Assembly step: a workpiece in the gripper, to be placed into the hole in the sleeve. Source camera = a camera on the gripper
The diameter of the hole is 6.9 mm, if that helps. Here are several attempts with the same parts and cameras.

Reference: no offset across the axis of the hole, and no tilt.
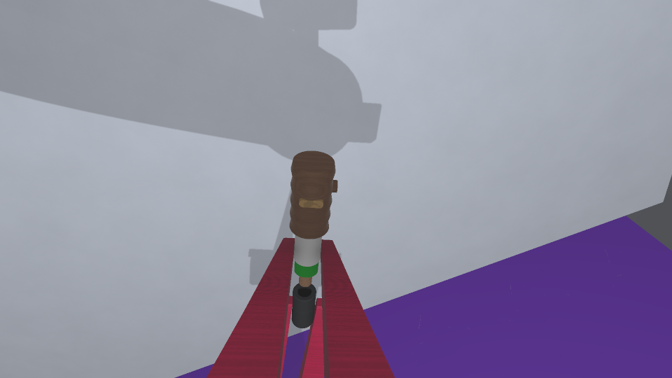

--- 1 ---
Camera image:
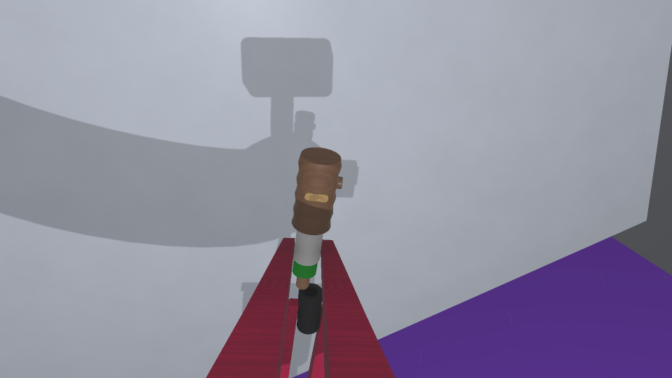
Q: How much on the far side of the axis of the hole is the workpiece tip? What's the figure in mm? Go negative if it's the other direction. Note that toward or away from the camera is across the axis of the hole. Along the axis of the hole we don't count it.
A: 0.5
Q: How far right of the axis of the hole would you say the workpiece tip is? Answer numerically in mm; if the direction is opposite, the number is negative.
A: -4.3
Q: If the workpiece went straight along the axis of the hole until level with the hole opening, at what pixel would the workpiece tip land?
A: x=302, y=290

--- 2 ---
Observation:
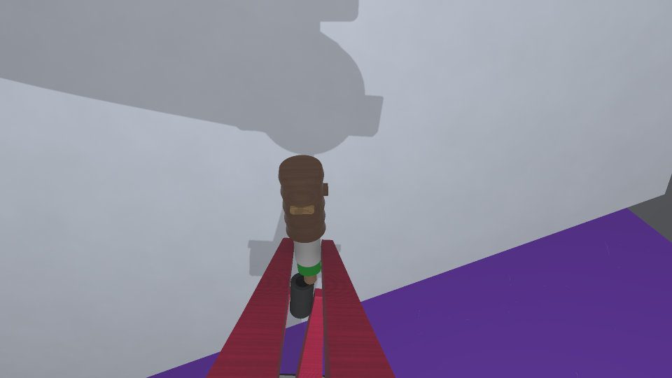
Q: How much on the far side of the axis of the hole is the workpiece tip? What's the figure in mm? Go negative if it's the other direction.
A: 0.1
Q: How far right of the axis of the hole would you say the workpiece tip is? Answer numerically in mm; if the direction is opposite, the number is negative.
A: 3.8
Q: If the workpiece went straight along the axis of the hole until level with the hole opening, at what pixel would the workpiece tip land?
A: x=310, y=281

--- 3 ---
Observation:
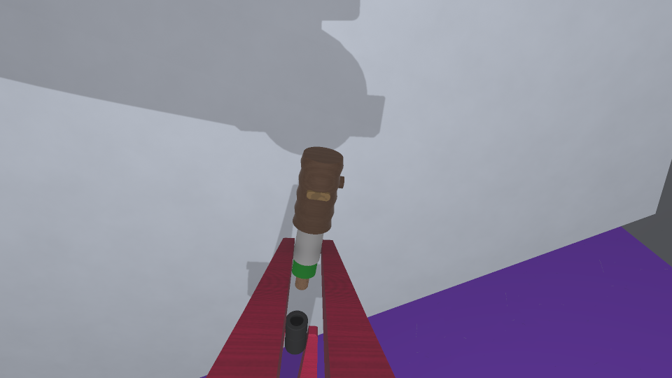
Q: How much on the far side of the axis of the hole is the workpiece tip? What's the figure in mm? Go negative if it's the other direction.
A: 1.0
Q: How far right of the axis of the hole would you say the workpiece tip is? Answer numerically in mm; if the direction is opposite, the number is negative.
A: 1.3
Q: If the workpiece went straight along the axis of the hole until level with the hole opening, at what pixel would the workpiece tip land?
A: x=299, y=318

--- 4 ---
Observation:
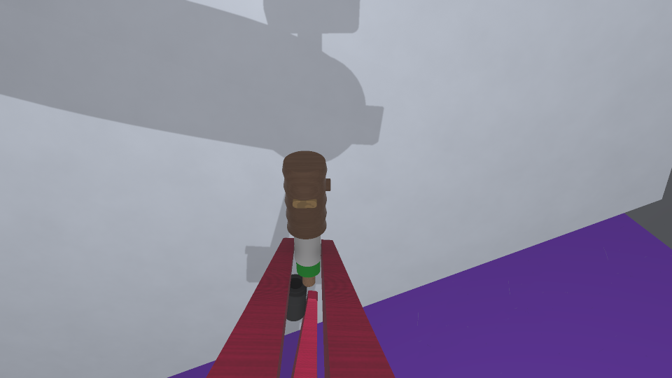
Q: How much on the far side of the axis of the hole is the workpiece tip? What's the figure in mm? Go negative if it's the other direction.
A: -0.8
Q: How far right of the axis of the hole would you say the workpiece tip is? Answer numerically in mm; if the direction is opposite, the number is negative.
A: 6.6
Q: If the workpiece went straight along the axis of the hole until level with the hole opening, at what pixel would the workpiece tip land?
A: x=308, y=284

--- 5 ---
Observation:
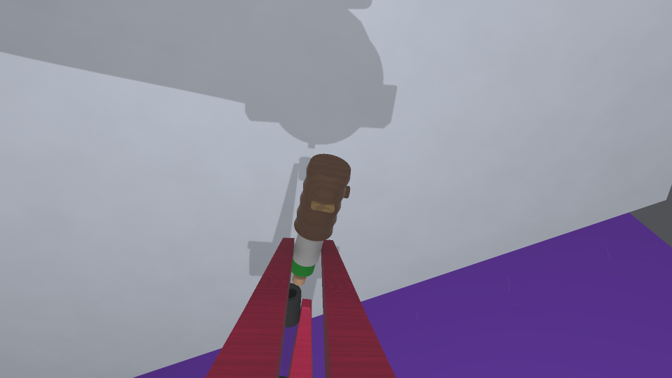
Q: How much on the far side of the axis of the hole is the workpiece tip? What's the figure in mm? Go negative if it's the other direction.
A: -1.6
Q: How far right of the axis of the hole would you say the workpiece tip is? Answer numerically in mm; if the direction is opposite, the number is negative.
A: 4.1
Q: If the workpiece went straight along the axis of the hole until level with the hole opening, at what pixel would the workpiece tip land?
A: x=297, y=294

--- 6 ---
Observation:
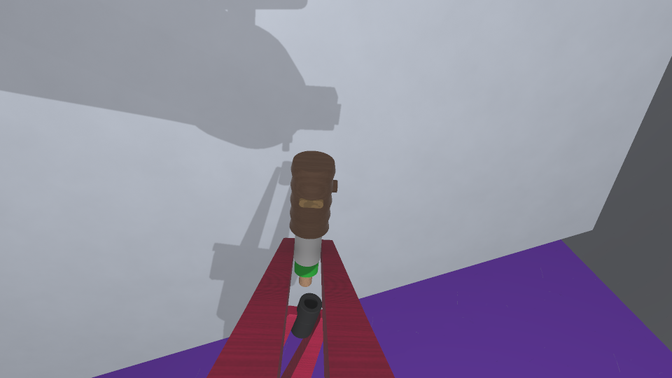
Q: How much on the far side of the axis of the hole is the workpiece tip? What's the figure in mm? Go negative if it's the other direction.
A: 1.9
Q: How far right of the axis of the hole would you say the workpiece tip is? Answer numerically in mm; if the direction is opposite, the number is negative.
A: -6.1
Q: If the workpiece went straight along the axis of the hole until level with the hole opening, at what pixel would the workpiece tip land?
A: x=300, y=295

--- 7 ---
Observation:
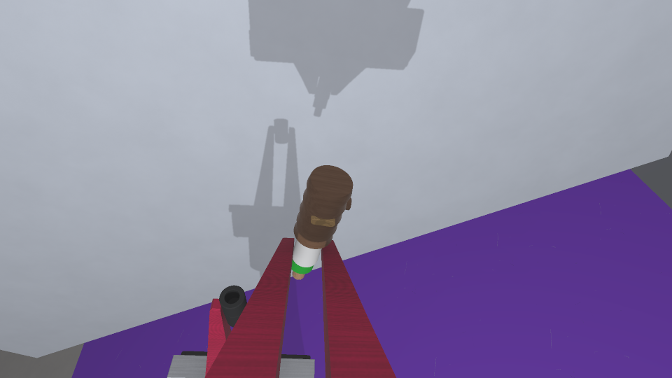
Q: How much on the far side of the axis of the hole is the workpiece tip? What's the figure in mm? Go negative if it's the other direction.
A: 3.8
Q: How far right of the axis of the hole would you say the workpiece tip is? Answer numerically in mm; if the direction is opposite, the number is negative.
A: 32.4
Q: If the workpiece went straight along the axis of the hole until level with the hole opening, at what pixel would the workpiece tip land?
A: x=298, y=276
